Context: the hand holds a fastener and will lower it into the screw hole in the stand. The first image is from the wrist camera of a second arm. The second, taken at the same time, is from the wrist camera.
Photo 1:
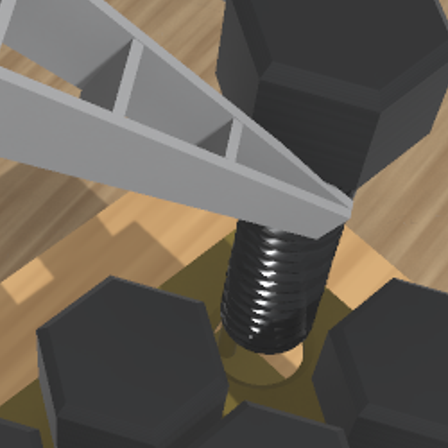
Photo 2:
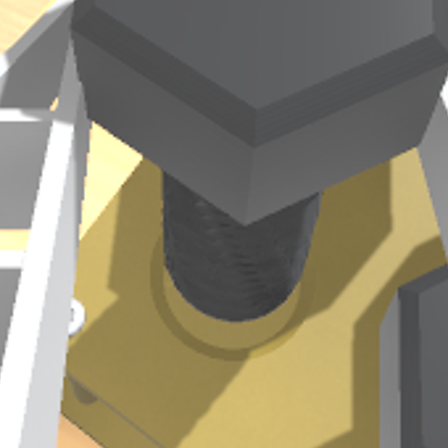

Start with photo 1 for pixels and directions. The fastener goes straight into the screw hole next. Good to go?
Yes. It's lined up and straight, so guide it straight in.
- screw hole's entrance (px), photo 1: (259, 340)
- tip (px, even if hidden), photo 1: (265, 316)
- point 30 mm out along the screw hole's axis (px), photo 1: (281, 257)
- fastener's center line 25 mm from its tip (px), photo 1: (285, 243)
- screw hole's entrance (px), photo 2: (232, 273)
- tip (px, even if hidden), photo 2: (234, 252)
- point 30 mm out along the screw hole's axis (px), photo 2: (239, 199)
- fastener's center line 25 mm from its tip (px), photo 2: (241, 186)
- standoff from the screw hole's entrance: 9 mm
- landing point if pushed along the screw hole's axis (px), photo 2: (232, 273)
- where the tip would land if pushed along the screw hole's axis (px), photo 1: (259, 340)

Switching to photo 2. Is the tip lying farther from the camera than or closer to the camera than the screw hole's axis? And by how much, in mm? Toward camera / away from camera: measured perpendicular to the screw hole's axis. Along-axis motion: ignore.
0 mm
